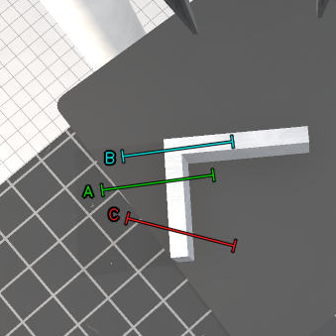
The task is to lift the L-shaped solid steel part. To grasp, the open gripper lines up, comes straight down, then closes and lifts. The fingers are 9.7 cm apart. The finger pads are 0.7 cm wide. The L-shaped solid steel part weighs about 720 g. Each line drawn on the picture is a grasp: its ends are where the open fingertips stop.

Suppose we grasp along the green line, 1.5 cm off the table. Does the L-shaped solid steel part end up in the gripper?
Yes
